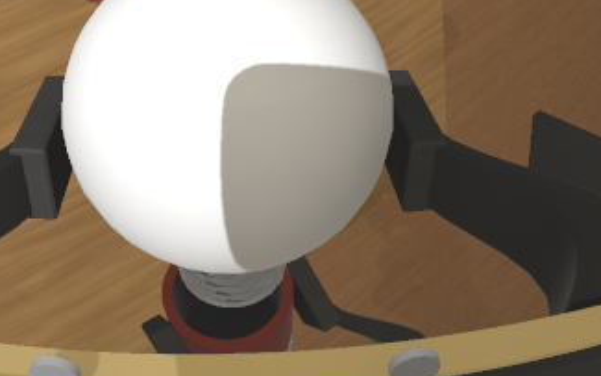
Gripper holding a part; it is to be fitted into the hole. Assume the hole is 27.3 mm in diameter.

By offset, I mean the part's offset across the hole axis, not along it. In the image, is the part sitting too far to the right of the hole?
Yes
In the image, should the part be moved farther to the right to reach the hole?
No
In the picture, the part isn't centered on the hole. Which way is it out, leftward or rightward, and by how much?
Rightward, 2.0 mm
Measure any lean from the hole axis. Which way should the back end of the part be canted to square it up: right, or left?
It should be canted left.
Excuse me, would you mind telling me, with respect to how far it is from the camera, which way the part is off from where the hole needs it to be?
Too far from the camera
